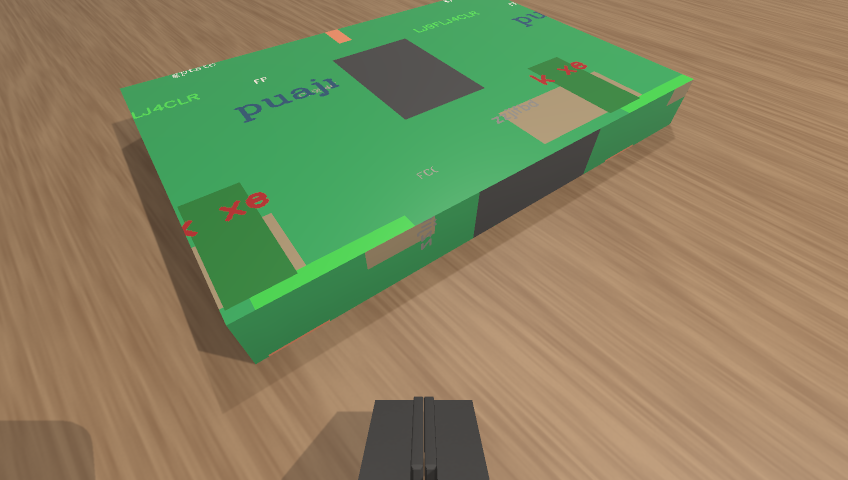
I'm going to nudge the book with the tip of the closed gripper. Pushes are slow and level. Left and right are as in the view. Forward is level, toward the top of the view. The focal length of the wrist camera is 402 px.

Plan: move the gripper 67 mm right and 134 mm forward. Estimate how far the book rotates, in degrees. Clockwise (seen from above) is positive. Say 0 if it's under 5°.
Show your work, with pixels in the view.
The push goes from (423, 414) to (571, 106).
In the view, it goes mostly up.
The center of mass is at (411, 107).
The push's line passes right of the center of mass.
Pushing up, right of the center of mass, turns it counterclockwise.
Answer: -17

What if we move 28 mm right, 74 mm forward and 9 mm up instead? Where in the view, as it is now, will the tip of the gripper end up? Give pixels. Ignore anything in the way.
(506, 179)

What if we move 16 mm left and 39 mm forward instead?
(369, 277)

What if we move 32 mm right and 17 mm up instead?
(583, 386)

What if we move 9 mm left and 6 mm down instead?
(388, 422)
